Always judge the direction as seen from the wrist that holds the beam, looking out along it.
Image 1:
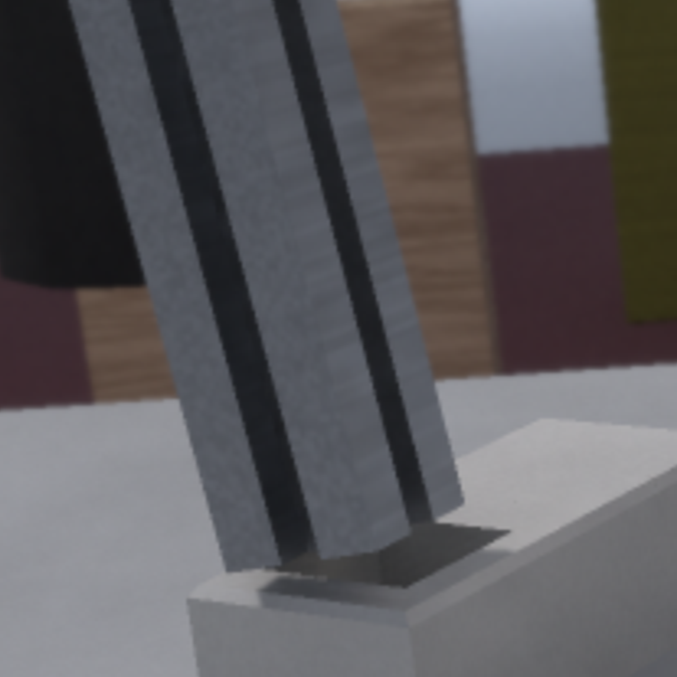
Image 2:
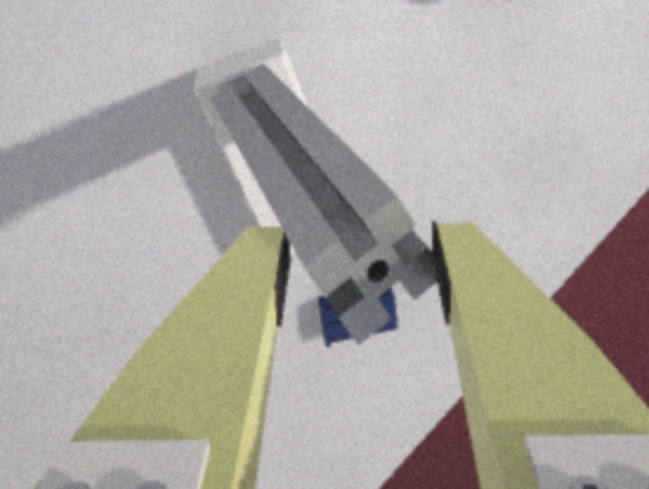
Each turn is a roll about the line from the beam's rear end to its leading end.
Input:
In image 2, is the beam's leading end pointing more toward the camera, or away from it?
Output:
Away
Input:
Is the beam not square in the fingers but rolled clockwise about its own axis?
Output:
No
